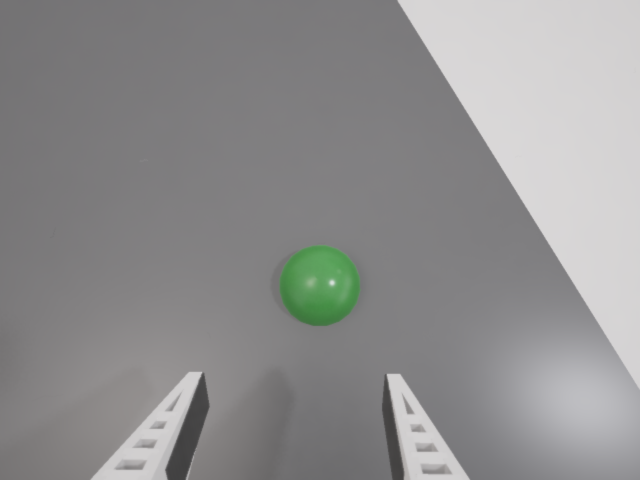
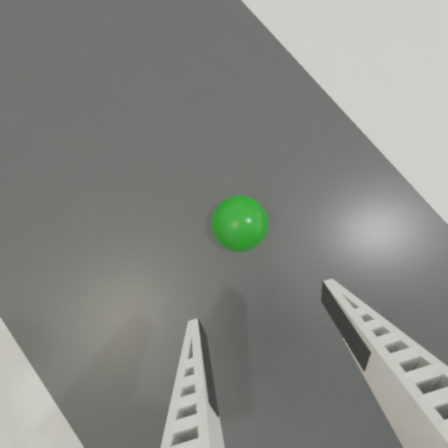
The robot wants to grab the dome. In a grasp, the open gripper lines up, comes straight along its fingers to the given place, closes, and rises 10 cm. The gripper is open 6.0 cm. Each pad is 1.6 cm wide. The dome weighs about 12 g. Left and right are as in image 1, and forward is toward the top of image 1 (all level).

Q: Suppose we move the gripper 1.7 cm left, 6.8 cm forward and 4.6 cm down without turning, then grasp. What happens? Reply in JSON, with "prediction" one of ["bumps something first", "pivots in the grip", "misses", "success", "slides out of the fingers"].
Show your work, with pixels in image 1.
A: Open fingertips: [211, 244] and [330, 245]
Their height above the table: 1.6 cm
Way in: a finger hits the dome at [330, 272].
Answer: {"prediction": "bumps something first"}

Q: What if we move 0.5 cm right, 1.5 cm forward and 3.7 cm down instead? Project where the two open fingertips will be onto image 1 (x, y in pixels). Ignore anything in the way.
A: [244, 351] and [381, 352]

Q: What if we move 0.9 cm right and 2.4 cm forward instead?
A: [238, 318] and [405, 320]

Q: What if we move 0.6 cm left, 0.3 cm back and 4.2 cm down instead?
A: [219, 394] and [357, 396]
